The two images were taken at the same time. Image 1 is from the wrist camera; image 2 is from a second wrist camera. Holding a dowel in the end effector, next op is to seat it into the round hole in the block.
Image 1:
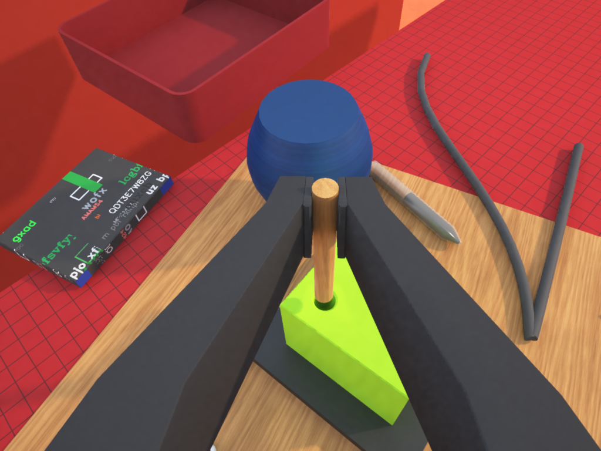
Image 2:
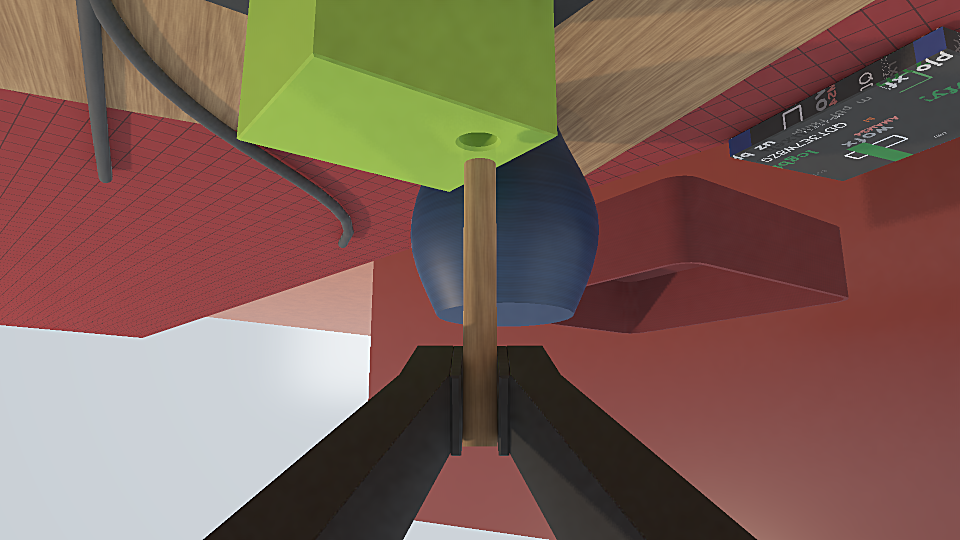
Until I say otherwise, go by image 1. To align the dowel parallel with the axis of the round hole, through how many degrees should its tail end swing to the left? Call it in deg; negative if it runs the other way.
0
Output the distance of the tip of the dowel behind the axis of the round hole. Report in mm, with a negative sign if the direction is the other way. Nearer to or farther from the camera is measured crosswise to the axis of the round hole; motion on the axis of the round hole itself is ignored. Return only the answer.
-1
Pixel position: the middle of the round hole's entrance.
x=324, y=299
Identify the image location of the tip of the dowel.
x=323, y=294
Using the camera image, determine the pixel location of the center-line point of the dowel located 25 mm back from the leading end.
x=324, y=262
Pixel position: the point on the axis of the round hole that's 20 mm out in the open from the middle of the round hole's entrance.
x=325, y=276
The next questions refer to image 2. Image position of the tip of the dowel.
x=480, y=164
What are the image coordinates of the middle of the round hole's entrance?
x=478, y=142
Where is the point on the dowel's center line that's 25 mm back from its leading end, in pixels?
x=480, y=263
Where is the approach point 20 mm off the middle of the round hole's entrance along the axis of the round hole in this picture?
x=478, y=219
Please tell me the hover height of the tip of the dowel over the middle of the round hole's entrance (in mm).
6
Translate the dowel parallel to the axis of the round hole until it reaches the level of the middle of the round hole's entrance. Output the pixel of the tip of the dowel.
x=480, y=141
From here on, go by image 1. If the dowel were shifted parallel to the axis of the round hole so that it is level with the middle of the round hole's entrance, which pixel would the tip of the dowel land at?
x=323, y=301
